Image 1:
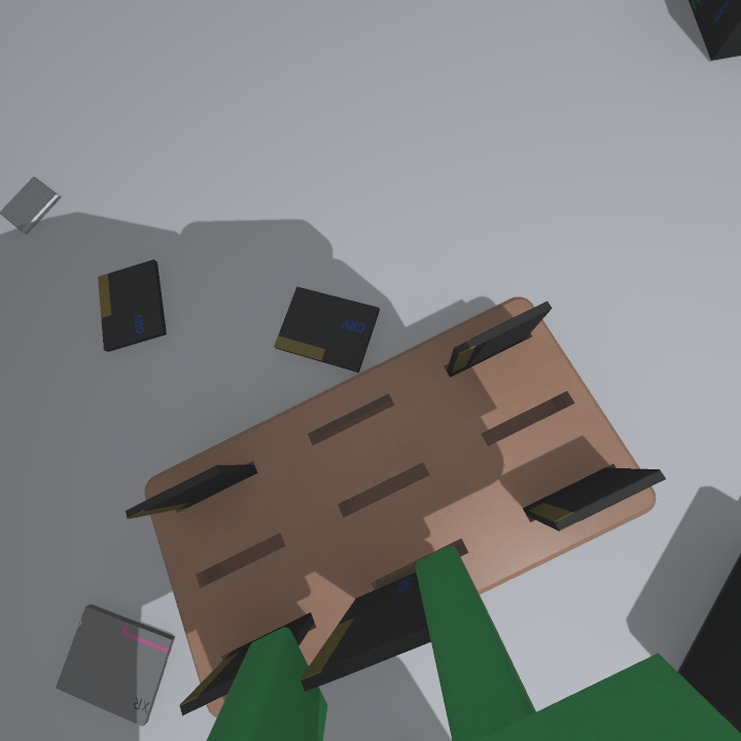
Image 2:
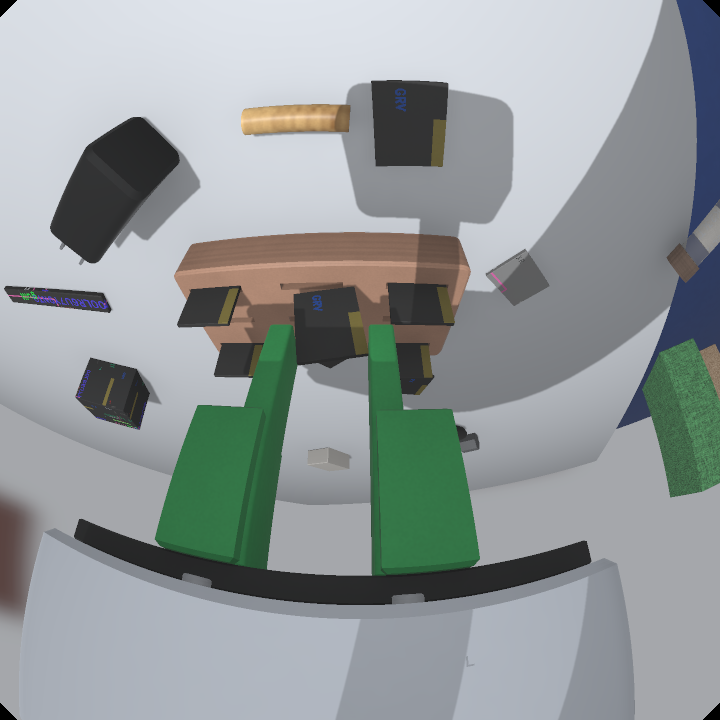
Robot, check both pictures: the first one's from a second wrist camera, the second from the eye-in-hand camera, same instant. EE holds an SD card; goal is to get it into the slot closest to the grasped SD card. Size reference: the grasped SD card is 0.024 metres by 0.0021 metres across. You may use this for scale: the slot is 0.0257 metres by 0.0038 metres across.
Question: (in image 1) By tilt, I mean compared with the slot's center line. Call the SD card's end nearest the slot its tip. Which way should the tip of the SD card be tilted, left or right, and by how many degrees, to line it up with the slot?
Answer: Left, 8 degrees

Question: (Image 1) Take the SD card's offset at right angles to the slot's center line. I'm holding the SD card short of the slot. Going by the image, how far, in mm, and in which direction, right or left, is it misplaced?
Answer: 4.8 mm, left

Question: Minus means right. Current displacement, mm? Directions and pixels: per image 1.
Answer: 4.8 mm

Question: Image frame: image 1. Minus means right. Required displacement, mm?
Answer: -4.8 mm

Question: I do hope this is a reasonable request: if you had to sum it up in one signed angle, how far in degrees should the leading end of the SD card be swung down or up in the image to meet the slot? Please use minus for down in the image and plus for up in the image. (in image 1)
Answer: -5°

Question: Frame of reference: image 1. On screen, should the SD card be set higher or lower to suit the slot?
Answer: higher

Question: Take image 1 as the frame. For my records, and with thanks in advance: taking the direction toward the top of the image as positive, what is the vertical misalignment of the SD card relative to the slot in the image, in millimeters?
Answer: -2.8 mm

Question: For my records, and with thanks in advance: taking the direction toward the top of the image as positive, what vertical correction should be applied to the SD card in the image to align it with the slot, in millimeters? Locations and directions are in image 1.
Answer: +2.8 mm
